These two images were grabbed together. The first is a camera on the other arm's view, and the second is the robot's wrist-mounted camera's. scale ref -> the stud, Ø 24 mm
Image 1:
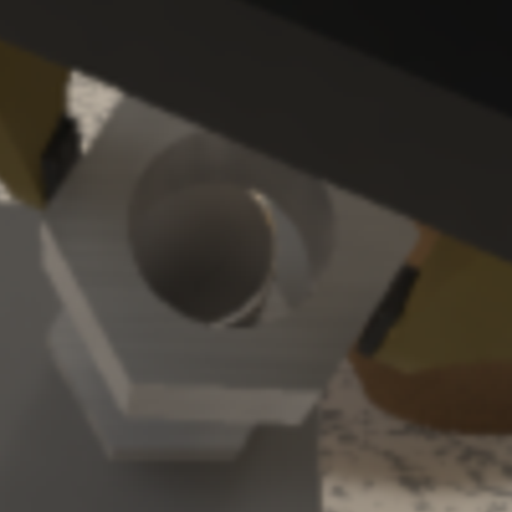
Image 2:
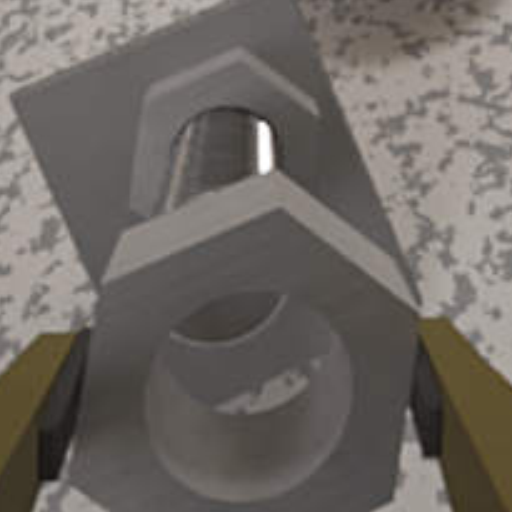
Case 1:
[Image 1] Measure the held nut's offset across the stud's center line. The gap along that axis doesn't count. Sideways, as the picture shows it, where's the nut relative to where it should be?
Too far right
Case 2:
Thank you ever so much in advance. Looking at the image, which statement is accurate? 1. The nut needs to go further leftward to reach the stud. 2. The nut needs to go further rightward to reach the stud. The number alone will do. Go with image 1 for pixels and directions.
1
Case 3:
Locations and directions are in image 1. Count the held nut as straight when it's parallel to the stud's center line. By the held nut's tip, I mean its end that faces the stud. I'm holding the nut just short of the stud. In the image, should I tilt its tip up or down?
Up
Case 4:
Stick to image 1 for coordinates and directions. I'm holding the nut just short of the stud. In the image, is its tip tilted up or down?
Down
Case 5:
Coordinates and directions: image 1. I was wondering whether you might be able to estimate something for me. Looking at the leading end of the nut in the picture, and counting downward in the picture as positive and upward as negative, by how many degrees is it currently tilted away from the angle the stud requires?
+2°
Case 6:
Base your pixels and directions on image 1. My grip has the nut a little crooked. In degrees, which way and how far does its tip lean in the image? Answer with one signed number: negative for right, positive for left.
2°
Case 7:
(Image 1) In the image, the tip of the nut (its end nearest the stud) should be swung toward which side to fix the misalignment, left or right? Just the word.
right
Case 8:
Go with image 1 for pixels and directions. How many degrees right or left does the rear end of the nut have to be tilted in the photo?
2° left.
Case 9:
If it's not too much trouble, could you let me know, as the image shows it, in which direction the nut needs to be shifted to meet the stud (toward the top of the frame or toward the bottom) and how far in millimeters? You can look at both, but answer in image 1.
Toward the top of the frame, 6.0 mm
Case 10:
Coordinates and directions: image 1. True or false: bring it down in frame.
False
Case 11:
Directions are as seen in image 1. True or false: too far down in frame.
True
